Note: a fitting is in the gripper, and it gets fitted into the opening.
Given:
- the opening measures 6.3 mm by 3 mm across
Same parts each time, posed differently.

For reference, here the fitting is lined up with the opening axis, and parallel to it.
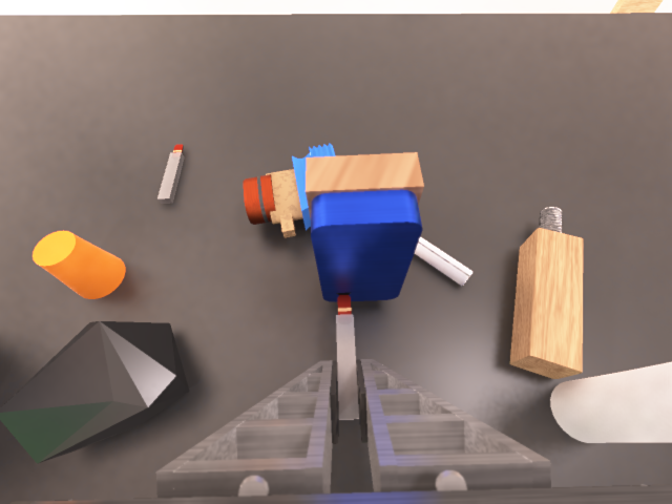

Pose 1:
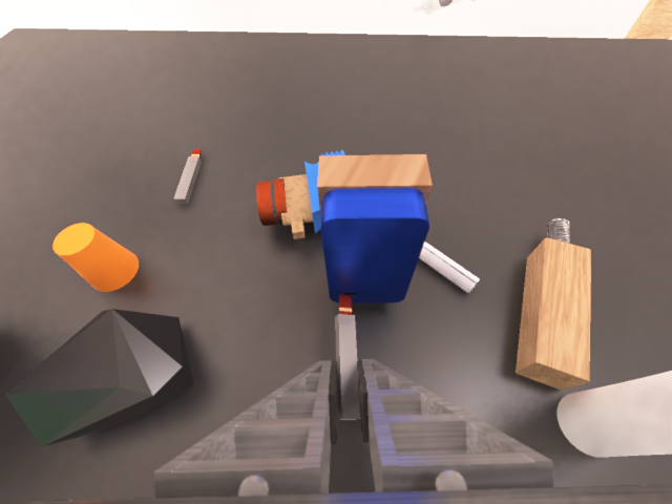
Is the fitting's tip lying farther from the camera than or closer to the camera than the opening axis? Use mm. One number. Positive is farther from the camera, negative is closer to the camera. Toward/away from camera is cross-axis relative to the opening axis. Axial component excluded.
-2

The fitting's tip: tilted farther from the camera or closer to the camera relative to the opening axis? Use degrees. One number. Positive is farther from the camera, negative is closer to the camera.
-3

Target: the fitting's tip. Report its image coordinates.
[343, 295]

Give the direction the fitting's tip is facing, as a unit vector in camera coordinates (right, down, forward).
[-0.03, -0.87, 0.49]

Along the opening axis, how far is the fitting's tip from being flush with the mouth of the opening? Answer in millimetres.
1 mm

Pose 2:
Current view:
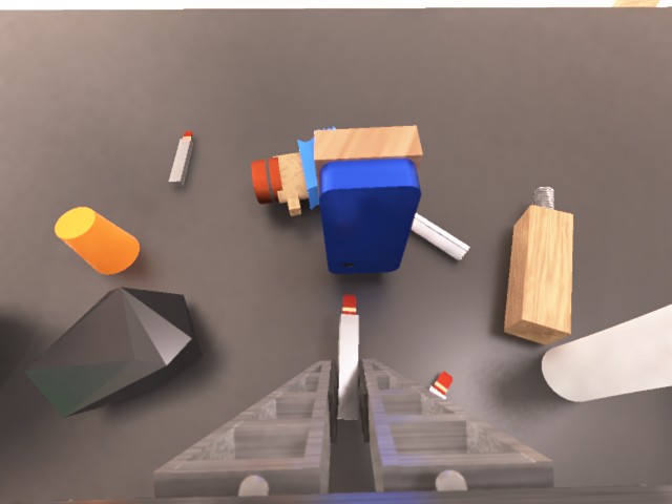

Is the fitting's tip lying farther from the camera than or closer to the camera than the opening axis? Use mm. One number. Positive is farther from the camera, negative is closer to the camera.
-2

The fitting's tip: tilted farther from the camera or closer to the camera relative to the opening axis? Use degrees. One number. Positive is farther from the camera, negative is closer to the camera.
0

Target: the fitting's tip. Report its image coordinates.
[349, 295]

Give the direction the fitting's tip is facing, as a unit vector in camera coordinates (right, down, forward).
[0.04, -0.87, 0.48]

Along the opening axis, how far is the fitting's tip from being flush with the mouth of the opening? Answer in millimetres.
16 mm

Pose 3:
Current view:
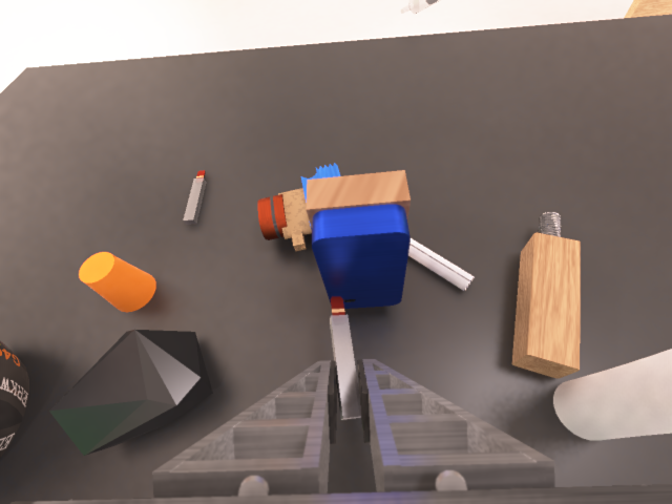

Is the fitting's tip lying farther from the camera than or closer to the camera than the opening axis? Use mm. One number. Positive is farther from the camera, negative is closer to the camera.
-11

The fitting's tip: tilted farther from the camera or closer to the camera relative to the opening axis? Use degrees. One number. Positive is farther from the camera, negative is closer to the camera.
1

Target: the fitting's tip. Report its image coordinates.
[335, 297]

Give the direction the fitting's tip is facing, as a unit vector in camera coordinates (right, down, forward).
[-0.12, -0.84, 0.53]

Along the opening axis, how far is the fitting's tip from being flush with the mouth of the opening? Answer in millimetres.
3 mm
